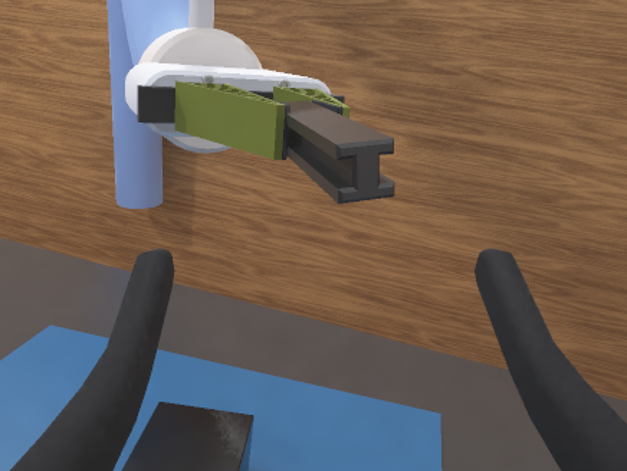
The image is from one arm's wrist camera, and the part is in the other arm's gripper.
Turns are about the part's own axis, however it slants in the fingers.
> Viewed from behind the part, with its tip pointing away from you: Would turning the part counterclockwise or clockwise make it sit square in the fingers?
counterclockwise
